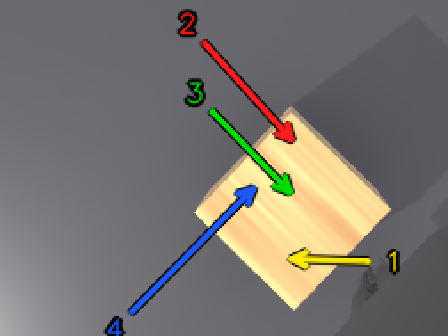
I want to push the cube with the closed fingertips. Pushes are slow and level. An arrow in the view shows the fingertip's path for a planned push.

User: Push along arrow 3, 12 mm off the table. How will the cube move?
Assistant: It slides along with almost no turn.
